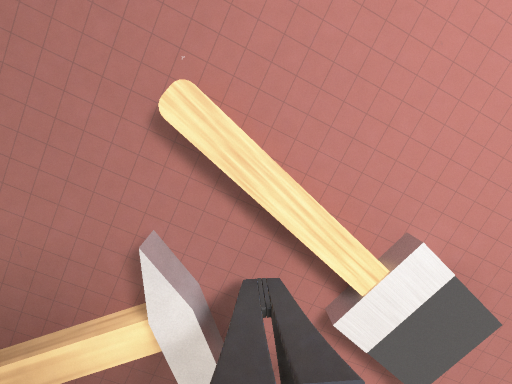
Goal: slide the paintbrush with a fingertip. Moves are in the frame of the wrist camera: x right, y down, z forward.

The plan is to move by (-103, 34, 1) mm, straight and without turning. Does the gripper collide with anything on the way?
Yes
